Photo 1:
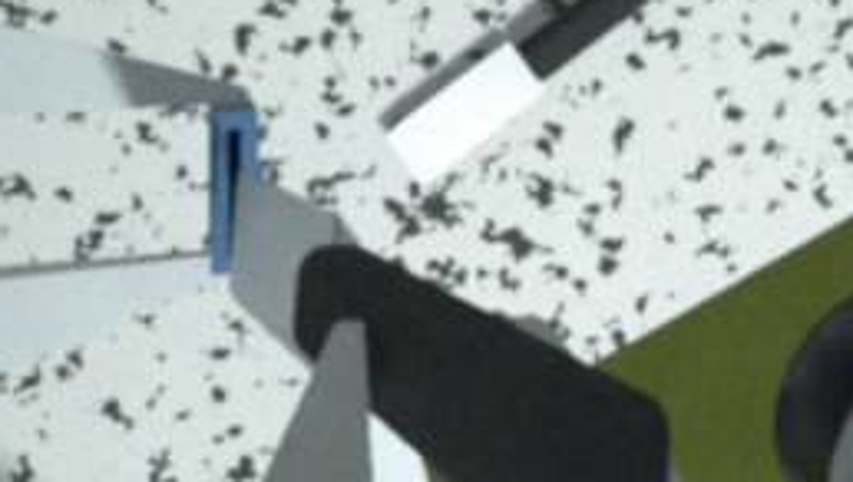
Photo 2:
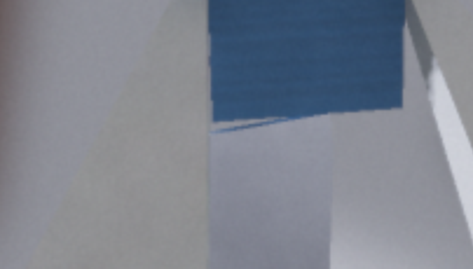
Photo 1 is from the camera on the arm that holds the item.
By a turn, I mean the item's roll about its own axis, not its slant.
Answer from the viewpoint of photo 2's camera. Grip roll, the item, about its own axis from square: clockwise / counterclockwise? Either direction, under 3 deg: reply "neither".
counterclockwise
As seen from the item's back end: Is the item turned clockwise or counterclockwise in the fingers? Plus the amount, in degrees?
clockwise, 6 deg
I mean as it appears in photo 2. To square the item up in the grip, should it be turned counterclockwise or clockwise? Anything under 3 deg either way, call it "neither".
clockwise
